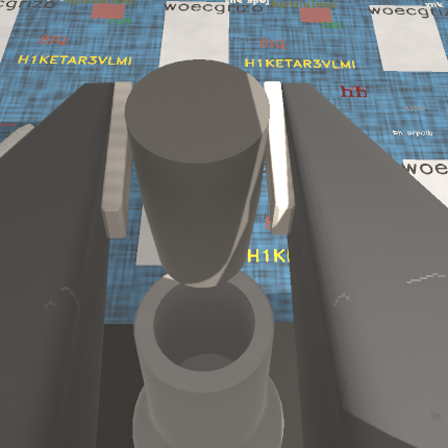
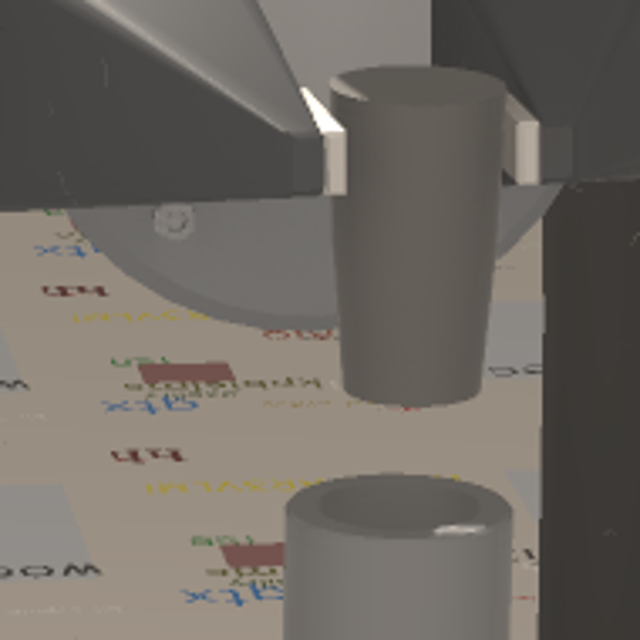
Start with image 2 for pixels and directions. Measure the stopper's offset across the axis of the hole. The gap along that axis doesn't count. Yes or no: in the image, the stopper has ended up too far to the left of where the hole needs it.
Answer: No
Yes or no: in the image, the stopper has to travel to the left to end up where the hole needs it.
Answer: Yes
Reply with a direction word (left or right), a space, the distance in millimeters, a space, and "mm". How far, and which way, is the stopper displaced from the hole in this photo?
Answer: right 1.1 mm
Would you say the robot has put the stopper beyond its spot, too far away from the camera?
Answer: No
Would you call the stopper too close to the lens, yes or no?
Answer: Yes
